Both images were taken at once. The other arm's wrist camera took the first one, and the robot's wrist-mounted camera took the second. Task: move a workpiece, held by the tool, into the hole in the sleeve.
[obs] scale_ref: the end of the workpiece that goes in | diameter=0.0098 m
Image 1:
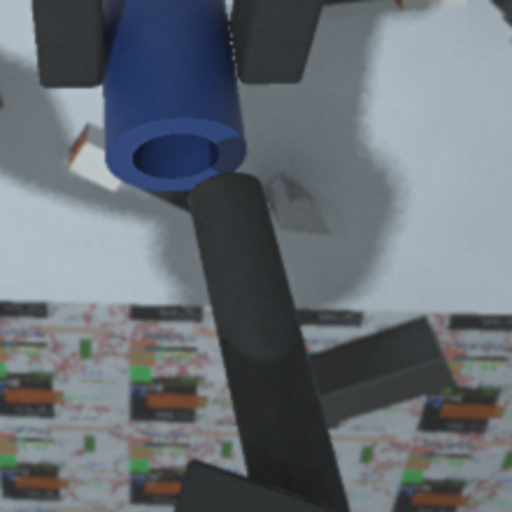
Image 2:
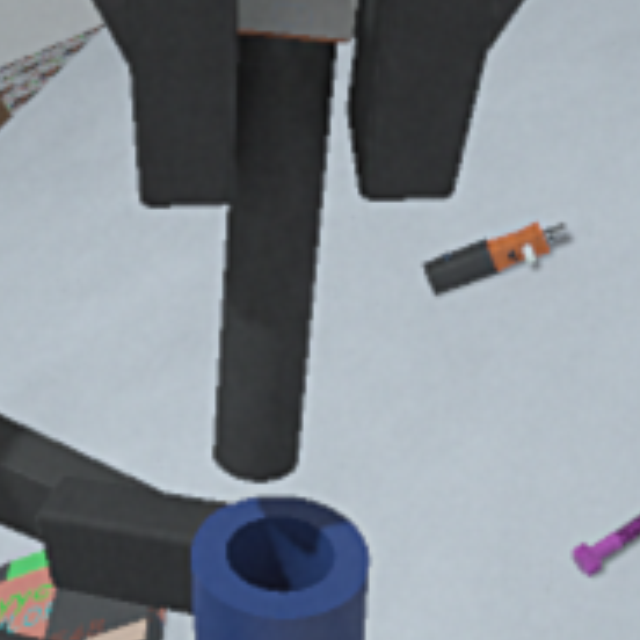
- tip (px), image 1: (223, 188)
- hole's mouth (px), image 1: (175, 157)
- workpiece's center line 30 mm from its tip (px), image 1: (281, 427)
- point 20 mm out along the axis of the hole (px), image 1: (187, 292)
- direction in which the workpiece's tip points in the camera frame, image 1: [-0.13, -0.85, 0.51]
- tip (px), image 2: (255, 461)
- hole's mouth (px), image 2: (280, 552)
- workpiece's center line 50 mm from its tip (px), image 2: (288, 21)
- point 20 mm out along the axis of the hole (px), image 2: (282, 406)
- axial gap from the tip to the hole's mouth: 0.008 m
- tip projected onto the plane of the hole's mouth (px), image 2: (255, 513)
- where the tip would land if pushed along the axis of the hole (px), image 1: (217, 138)
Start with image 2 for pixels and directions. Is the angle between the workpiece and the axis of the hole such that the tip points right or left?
left
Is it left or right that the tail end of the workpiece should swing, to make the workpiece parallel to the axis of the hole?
left
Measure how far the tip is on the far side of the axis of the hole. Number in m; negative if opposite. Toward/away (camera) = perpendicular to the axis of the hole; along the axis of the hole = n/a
0.006
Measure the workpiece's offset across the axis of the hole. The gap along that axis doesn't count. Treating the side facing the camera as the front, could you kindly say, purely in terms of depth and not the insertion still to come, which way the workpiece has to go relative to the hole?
Toward the front
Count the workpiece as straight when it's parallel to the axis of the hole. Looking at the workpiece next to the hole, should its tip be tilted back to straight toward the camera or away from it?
Its tip should be tilted back away from the camera.
